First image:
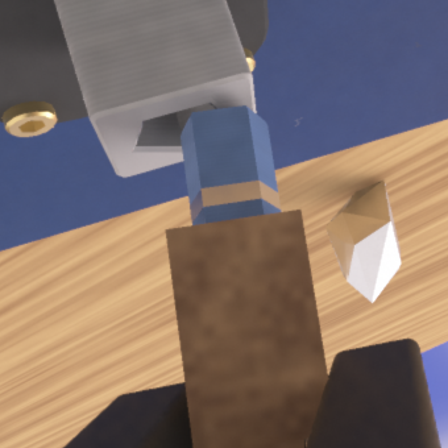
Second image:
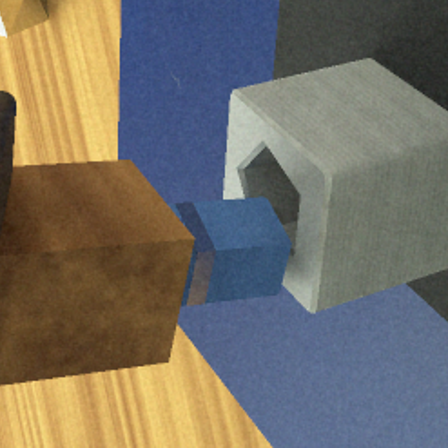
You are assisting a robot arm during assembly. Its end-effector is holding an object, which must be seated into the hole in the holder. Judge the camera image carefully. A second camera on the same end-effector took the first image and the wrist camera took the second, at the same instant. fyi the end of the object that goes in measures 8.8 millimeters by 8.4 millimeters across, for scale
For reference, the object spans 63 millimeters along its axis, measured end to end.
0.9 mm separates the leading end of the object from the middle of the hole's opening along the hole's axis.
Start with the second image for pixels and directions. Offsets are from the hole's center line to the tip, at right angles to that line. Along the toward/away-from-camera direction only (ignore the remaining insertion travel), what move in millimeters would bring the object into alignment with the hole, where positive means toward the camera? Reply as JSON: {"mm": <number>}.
{"mm": 1.6}
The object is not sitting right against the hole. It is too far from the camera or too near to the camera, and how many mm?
Too far from the camera, by 1.6 mm.
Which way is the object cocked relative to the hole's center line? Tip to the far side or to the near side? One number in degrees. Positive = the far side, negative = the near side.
+4
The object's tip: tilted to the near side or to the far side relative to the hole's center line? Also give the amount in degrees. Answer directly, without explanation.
Far side, 4 degrees
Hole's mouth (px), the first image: (182, 130)
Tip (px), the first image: (222, 121)
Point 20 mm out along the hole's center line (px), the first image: (241, 312)
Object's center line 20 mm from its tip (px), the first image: (250, 315)
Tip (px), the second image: (265, 245)
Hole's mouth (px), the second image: (268, 199)
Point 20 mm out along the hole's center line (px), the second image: (70, 254)
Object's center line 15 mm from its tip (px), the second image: (118, 260)
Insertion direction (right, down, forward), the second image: [0.91, -0.17, 0.37]
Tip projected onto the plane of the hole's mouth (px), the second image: (274, 243)
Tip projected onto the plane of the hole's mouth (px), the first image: (219, 113)
